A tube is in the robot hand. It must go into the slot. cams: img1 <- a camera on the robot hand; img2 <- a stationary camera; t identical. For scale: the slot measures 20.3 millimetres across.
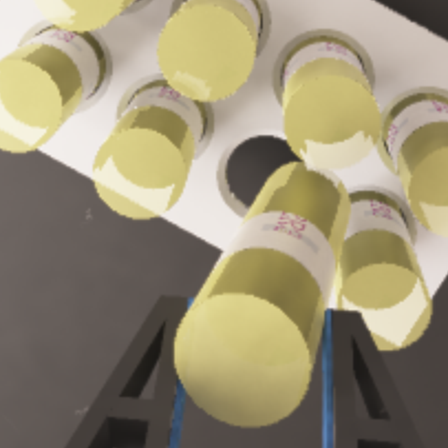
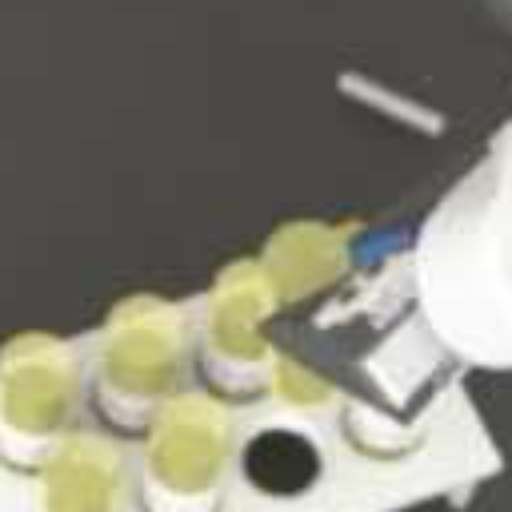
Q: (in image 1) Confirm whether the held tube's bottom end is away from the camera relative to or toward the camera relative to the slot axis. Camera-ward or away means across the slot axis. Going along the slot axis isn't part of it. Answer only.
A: toward
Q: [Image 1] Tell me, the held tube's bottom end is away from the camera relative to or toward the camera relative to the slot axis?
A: toward
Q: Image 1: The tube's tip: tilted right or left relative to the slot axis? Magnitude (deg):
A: 9.2° right
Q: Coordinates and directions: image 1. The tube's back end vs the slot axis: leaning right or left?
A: left
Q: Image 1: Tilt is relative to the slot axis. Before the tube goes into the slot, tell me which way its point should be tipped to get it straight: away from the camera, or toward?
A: Toward
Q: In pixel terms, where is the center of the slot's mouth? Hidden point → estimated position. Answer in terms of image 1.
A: (265, 177)
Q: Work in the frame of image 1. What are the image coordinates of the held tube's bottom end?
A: (306, 203)
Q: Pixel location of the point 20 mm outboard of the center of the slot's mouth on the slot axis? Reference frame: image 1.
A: (263, 209)
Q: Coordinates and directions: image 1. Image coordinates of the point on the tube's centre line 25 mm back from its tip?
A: (287, 248)
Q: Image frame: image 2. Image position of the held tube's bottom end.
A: (306, 377)
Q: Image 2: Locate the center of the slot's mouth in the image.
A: (282, 457)
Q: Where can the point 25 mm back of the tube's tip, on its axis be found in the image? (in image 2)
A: (306, 336)
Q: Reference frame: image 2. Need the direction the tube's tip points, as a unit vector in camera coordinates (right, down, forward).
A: [0.11, 0.27, 0.96]
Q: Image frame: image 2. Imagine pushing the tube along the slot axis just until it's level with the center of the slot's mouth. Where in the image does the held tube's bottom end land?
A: (292, 423)
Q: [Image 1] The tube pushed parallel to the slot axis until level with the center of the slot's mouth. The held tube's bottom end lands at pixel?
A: (303, 163)
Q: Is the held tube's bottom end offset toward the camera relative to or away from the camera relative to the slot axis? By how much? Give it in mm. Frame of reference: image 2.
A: 9.8 mm away
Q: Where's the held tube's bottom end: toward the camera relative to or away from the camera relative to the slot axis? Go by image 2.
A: away
